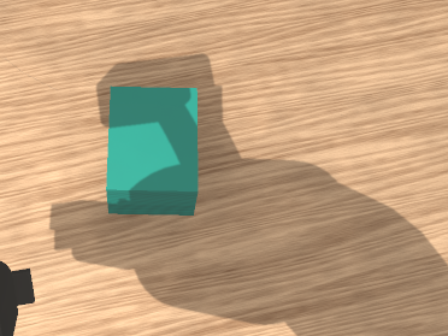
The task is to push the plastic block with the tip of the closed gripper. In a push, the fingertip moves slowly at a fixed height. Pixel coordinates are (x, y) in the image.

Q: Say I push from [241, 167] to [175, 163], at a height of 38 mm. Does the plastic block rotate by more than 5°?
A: Yes

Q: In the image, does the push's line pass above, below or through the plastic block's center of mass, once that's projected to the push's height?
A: Below it
